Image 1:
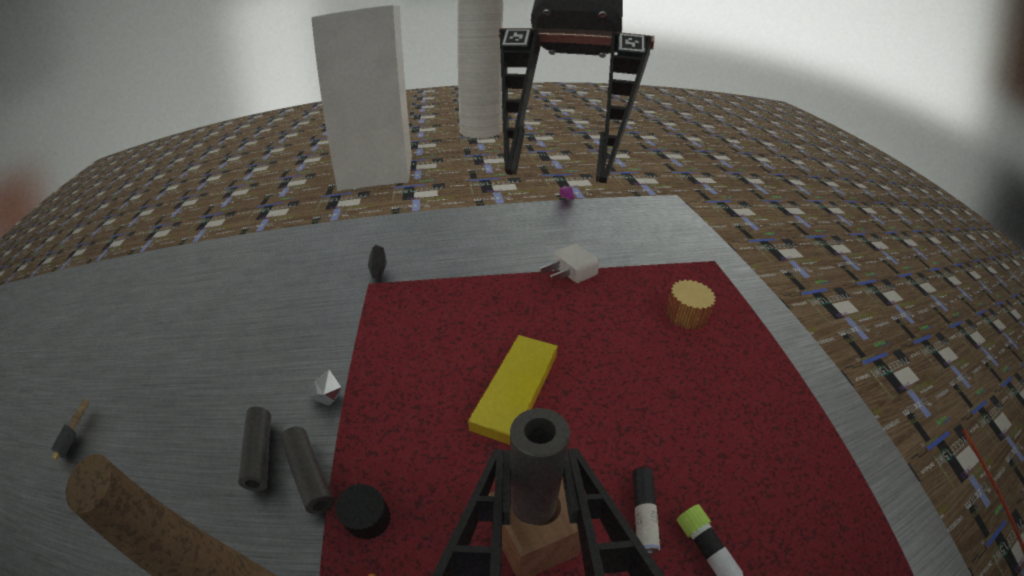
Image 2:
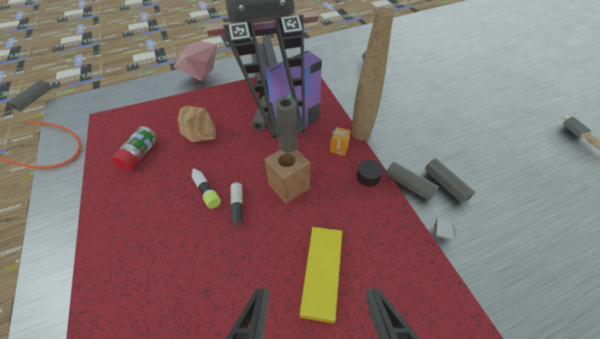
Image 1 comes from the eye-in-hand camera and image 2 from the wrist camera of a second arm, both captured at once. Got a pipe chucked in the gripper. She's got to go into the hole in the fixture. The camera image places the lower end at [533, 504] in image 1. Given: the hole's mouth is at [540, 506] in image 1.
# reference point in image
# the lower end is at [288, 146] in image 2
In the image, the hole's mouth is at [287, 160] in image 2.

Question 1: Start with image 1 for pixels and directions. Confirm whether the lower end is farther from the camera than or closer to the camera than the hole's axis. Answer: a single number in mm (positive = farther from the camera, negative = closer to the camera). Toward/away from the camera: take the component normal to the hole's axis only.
-5
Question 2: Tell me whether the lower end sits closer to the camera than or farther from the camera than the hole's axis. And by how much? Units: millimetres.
Closer, 5 mm
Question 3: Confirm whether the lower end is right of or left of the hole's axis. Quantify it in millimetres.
Left, 2 mm
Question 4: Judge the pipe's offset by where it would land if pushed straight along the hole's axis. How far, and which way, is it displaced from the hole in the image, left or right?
2 mm left
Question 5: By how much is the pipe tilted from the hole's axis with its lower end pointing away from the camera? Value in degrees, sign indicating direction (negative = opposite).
0
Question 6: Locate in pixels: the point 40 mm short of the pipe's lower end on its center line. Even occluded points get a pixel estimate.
[538, 445]
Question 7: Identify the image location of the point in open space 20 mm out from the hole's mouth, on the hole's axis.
[543, 483]
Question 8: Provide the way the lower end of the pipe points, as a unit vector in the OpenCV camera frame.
[0.01, 0.80, 0.60]
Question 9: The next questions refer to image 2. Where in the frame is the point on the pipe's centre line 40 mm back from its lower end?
[286, 110]
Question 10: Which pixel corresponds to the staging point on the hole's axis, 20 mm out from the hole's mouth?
[285, 144]
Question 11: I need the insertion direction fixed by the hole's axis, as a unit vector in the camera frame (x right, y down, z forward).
[0.02, 0.62, 0.78]
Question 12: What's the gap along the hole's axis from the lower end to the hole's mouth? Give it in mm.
13 mm
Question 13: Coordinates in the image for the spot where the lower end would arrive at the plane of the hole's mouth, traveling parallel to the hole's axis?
[289, 155]
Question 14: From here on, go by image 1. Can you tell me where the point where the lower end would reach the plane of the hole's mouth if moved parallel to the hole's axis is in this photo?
[532, 517]
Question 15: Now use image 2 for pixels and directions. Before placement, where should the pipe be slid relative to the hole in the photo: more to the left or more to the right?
It should be slid more to the left.
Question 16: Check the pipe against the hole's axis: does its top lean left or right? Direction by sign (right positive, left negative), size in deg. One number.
0
